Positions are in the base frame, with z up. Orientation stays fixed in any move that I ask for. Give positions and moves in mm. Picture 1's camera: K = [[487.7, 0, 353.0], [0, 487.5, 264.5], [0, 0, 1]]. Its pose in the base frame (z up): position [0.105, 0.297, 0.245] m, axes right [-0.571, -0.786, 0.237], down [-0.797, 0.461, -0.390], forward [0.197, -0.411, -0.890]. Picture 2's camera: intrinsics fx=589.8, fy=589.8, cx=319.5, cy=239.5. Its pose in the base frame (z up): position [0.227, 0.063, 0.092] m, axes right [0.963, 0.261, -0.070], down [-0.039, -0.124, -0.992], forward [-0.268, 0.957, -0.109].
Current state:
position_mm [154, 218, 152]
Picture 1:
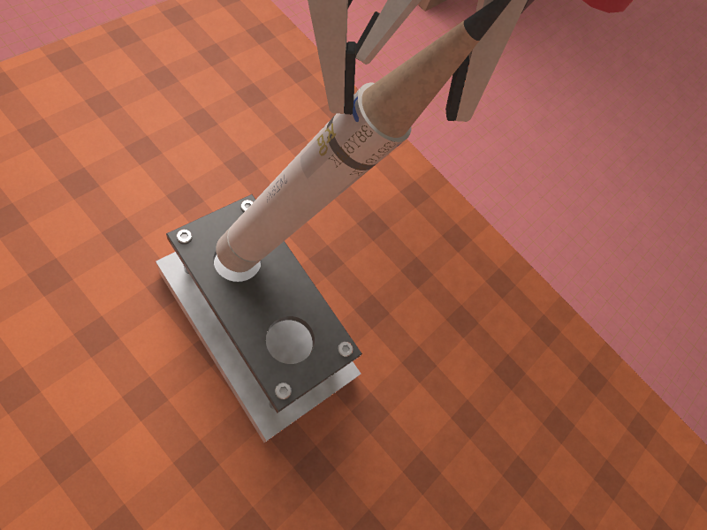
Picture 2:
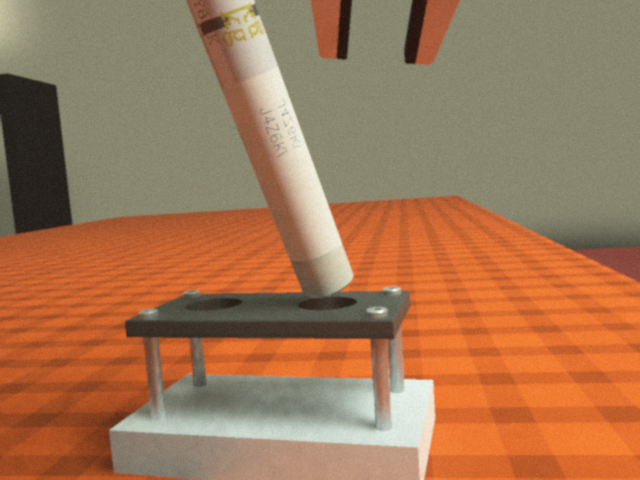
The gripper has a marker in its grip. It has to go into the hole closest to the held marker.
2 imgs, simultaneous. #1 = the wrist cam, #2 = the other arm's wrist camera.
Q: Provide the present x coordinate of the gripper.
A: 154
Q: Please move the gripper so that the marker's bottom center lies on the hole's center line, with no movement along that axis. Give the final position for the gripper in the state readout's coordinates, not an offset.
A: [153, 217, 152]
